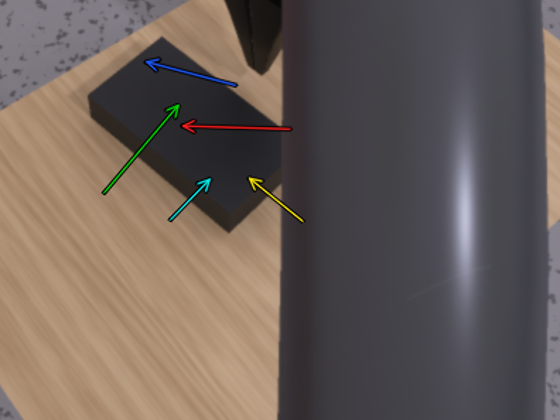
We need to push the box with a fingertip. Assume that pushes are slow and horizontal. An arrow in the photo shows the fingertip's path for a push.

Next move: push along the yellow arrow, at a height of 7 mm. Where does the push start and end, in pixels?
From (302, 221) to (249, 178)

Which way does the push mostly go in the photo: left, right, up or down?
left

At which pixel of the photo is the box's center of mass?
(193, 130)

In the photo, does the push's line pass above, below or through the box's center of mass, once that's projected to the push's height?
Through it

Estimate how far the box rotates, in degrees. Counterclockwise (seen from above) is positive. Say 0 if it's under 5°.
0
